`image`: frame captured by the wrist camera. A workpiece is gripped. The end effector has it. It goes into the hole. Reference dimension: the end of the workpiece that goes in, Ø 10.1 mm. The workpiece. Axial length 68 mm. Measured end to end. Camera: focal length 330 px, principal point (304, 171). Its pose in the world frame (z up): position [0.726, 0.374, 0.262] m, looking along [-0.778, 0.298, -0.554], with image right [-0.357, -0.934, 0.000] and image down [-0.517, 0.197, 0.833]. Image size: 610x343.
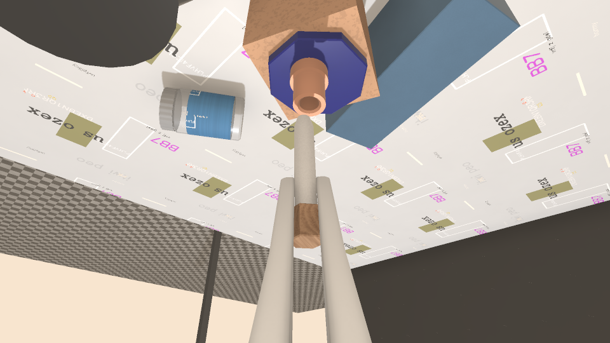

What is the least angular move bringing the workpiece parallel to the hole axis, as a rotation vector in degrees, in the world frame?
[-1, 1, 0]
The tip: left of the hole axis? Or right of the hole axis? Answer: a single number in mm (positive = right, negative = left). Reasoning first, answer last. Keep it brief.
Tip at (303, 119), hole at (309, 105)
Gap along the axis ≈ 8.0 mm
Pushed straight in, it lands at (303, 108)
Its miss has a component of 5.7 px left
Scale that way ≈ 1.87 px/mm
Offset = 5.7 / 1.87 = 3.0 mm
=> -3.0
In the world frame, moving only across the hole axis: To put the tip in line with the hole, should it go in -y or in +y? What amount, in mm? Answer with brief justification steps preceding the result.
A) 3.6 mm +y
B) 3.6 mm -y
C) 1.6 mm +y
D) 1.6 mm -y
Move right ≈ 3.0 mm, along [-0.35, -0.94, 0.00]
Move away from the camera ≈ -2.1 mm, along [-0.94, 0.35, 0.00]
y: 3.0 × -0.94 + -2.1 × 0.35 = -3.6 mm
=> B
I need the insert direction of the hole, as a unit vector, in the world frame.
[0.00, 0.00, -1.00]
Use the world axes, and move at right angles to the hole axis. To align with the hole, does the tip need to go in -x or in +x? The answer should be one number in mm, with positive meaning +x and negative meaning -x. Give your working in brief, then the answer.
Move right ≈ 3.0 mm, along [-0.35, -0.94, 0.00]
Move away from the camera ≈ -2.1 mm, along [-0.94, 0.35, 0.00]
x: 3.0 × -0.35 + -2.1 × -0.94 = 0.9 mm
=> 0.9
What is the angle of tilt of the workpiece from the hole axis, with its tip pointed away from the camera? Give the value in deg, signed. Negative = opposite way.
0
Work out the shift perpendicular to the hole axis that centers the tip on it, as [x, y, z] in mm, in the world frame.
[0.9, -3.6, 0.0]
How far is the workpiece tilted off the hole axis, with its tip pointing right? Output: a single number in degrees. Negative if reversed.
-1
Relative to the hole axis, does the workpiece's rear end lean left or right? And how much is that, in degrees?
right, 1 degree
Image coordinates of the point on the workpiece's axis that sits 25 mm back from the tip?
(304, 157)
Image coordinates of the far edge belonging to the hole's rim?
(309, 112)
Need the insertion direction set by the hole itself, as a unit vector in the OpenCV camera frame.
[0.00, -0.83, 0.55]
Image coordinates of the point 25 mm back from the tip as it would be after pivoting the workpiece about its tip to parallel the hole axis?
(303, 157)
